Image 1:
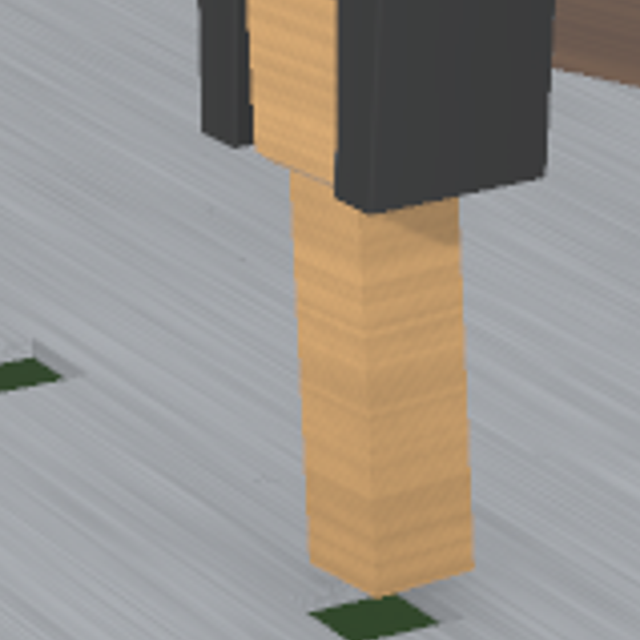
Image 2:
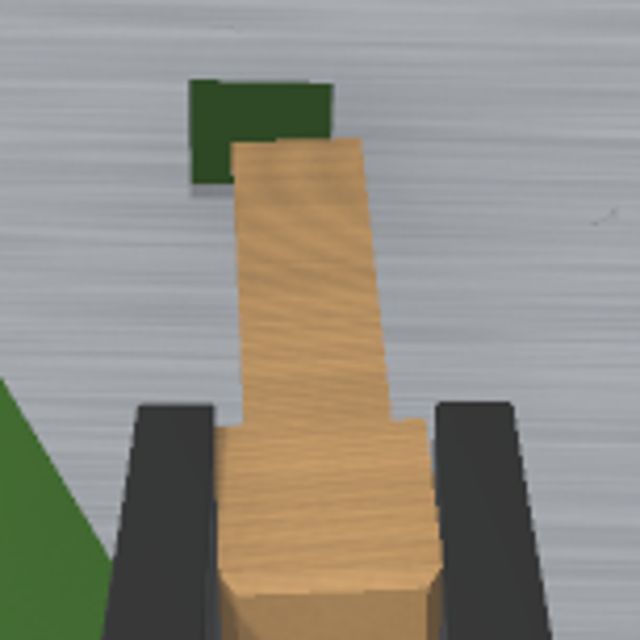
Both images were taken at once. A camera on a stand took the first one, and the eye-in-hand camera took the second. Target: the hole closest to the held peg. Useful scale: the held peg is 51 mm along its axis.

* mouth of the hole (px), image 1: (374, 607)
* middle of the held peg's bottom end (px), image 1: (391, 566)
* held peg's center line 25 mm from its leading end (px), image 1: (378, 280)
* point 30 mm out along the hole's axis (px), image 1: (377, 263)
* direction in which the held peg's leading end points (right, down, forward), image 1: [0.07, 0.96, 0.25]
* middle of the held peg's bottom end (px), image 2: (297, 194)
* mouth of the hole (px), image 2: (260, 141)
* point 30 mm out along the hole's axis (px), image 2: (254, 399)
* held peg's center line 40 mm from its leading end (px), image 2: (323, 543)
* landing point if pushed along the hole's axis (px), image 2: (297, 180)
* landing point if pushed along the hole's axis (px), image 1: (391, 586)

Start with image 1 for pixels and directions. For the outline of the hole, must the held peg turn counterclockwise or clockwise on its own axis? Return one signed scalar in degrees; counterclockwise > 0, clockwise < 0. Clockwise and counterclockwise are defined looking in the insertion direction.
-2

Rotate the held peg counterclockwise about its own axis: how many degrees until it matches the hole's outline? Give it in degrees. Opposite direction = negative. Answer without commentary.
-2

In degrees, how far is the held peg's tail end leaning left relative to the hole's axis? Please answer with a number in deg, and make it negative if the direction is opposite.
3

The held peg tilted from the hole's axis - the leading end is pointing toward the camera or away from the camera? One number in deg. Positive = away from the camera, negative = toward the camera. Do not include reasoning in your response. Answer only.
-1

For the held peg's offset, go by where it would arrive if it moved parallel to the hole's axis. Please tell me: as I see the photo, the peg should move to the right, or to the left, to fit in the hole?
To the left

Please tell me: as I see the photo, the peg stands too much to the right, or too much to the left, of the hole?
Too much to the right

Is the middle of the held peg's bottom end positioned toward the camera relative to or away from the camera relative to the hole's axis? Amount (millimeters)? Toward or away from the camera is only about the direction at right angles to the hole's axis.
away, 4 mm

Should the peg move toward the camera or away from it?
toward

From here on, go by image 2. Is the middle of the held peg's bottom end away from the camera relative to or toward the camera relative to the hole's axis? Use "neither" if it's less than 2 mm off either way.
away

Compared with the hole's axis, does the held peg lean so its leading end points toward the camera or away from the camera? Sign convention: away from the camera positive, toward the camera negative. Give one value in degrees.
2

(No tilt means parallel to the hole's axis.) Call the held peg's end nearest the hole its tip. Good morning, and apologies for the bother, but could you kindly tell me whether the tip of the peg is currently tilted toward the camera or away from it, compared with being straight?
Away
